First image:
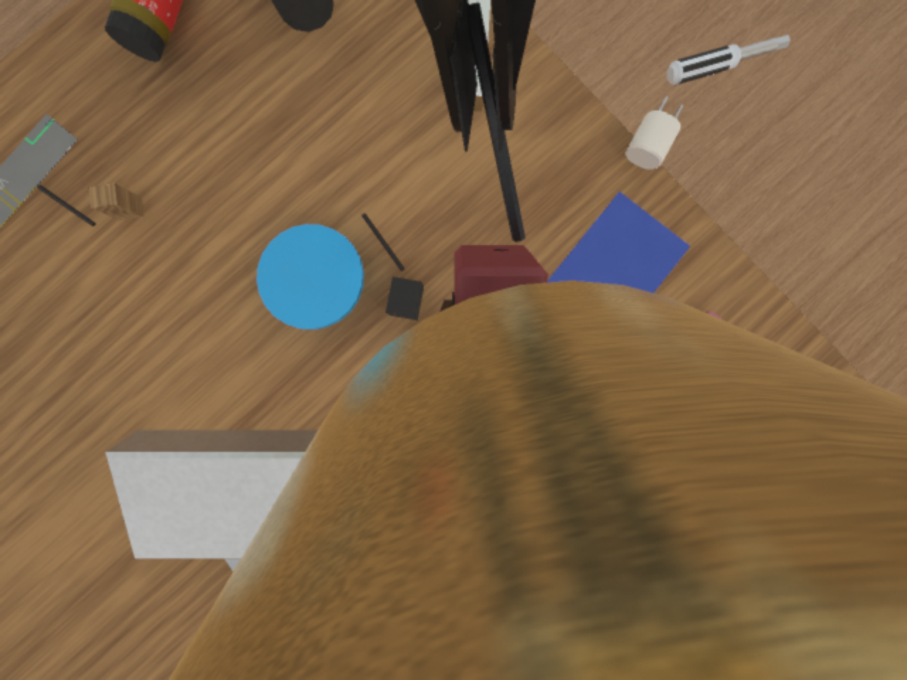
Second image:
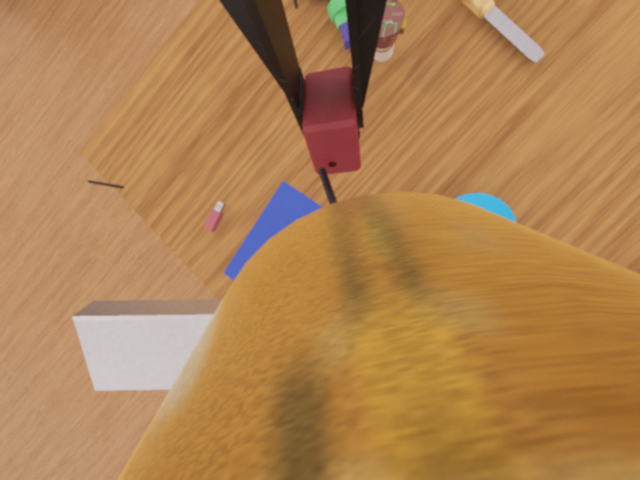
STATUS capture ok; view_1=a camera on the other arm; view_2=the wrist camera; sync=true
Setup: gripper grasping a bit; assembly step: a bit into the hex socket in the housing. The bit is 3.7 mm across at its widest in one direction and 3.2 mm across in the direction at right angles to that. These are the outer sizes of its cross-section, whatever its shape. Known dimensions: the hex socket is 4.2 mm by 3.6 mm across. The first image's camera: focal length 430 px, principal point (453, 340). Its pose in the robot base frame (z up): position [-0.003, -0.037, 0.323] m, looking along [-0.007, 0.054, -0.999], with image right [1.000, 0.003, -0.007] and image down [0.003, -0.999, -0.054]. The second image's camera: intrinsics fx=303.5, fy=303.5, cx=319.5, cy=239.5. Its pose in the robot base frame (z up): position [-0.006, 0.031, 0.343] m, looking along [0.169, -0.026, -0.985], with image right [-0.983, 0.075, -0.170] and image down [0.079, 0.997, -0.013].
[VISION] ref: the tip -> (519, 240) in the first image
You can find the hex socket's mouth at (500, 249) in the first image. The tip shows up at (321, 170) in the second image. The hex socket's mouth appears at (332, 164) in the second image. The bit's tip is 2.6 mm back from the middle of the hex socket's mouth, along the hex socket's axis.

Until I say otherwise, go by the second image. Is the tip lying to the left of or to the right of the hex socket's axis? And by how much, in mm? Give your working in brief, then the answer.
Tip at (321, 170), hex socket at (332, 164)
Gap along the axis ≈ 2.6 mm
Pushed straight in, it lands at (321, 165)
Its miss has a component of 10.4 px to the left
Scale that way ≈ 2.21 px/mm
Offset = 10.4 / 2.21 = 4.7 mm
Final answer: 4.7 mm left
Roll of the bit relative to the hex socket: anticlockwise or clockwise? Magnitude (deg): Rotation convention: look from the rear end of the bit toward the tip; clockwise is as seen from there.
Unclear from this view: somewhere between 5° clockwise and 38° anticlockwise. I'd look again from closer, or from another side.
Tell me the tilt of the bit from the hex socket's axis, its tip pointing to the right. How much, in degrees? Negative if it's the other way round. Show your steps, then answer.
Tip at (321, 170)
10 mm back along its center line: (327, 185)
If it were straight, that would be at (321, 188)
The difference has a component of 5.7 px to the right
At about 2.31 px/mm, that's 5.7 / 2.31 = 2.5 mm
Its rear end leans asin(2.5 / 10) = 14° that way, so its tip points to the left
Final answer: -14
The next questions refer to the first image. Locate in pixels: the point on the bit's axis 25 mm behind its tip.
(499, 141)
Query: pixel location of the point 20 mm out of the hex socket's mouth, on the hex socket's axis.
(504, 170)
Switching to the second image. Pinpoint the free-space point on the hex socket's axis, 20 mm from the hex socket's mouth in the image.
(332, 201)
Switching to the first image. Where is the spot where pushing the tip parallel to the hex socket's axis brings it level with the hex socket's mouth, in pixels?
(518, 249)
